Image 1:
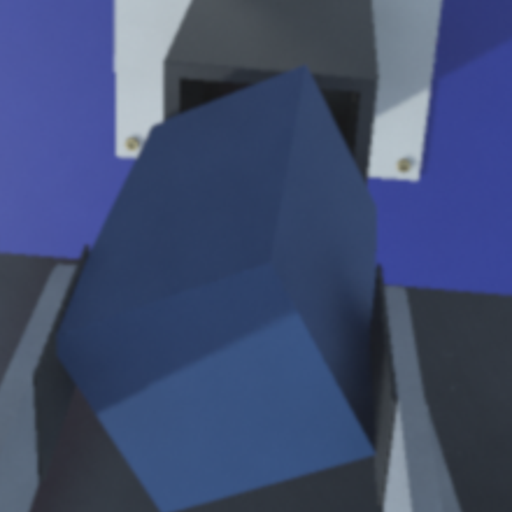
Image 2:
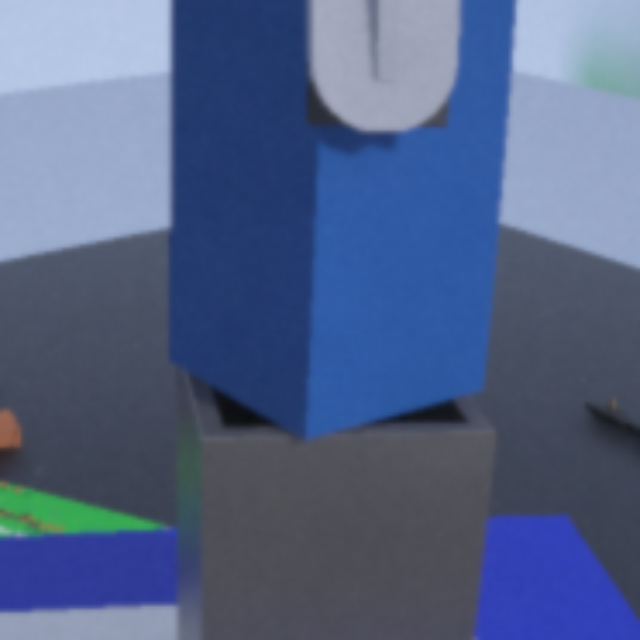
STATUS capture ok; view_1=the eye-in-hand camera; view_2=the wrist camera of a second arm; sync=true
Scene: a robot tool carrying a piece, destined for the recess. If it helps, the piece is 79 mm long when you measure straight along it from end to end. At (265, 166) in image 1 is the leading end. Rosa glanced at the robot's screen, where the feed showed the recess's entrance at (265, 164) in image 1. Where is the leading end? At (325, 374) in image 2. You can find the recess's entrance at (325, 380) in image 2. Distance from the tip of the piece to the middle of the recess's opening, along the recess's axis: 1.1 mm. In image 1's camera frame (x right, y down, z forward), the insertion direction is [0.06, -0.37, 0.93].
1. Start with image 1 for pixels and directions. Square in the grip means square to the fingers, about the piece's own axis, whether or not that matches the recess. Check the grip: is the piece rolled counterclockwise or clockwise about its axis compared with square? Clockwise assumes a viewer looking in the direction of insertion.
Counterclockwise

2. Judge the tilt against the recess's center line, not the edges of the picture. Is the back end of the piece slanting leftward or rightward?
It slants leftward.

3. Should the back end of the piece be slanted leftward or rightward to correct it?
It should be slanted rightward.

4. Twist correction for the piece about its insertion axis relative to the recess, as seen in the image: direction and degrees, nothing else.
clockwise 29°

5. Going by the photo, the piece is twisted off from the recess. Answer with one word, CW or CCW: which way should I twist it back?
CW

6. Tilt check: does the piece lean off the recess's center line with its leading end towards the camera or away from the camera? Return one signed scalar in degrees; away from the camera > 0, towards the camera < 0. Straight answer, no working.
0
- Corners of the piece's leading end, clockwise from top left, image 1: (152, 125), (306, 64), (376, 206), (227, 258)
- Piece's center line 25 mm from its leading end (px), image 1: (252, 221)
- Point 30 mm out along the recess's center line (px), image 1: (254, 231)
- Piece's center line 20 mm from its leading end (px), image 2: (330, 273)
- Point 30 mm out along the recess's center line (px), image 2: (331, 225)
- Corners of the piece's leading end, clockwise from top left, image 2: (169, 361), (340, 320), (483, 390), (305, 440)
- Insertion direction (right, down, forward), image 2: [0.00, 0.85, 0.53]
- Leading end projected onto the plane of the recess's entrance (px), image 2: (324, 380)
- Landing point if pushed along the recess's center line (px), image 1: (265, 164)

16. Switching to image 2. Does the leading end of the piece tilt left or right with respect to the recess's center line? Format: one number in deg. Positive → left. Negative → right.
1

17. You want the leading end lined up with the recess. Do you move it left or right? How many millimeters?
0 mm

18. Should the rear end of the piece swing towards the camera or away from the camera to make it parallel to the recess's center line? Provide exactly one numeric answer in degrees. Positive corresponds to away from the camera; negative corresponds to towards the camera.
2

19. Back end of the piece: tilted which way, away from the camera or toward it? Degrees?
Toward the camera, 2°
